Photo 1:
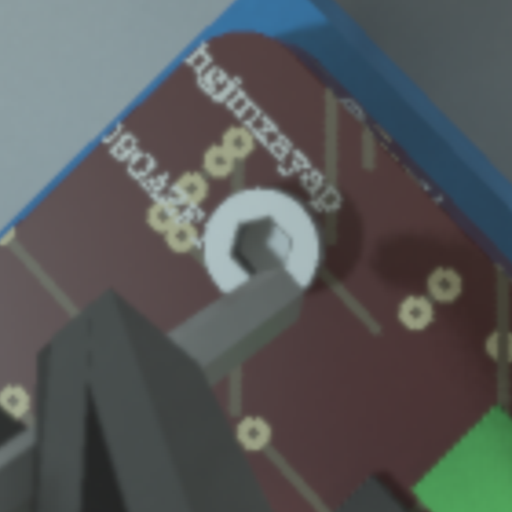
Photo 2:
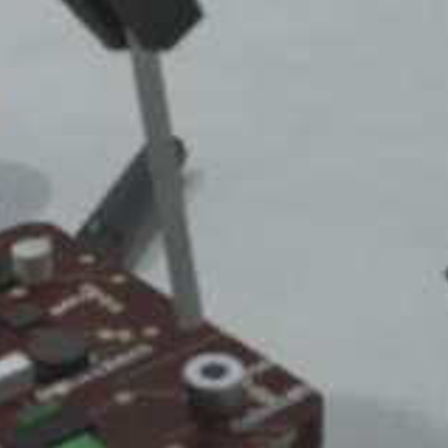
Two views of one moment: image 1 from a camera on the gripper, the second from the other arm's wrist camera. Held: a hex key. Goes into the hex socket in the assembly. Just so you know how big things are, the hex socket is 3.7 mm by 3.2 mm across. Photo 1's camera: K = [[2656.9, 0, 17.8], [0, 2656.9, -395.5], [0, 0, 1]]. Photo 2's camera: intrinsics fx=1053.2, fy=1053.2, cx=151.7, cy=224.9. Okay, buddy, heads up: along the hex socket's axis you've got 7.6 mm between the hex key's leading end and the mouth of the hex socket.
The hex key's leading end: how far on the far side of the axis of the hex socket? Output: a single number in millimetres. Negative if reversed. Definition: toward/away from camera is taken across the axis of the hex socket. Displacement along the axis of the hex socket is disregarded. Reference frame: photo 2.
-1.6
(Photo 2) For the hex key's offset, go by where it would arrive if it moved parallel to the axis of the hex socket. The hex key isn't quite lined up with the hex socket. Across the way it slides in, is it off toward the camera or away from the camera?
toward
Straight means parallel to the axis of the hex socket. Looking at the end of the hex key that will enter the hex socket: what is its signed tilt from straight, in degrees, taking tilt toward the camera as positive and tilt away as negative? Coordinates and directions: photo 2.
11°
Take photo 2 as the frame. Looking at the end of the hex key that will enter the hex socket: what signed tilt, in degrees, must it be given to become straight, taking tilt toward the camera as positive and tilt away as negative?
-11°
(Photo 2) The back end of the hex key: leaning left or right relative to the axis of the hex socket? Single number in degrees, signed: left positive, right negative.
+7
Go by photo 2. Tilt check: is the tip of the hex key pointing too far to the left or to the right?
right
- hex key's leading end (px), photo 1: (278, 295)
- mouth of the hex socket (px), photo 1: (260, 247)
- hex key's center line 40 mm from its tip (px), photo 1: (22, 482)
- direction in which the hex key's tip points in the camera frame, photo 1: [0.37, 0.04, 0.93]
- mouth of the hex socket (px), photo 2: (213, 370)
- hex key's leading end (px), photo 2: (191, 324)
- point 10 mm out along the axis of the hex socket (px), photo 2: (212, 297)
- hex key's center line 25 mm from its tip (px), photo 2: (153, 109)
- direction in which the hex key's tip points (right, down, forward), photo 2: [0.17, 0.95, 0.27]
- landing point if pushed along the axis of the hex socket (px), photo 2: (193, 379)
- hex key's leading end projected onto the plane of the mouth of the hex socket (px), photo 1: (292, 288)
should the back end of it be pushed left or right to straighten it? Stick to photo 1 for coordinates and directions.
right
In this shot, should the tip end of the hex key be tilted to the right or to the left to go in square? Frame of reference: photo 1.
It should be tilted to the left.
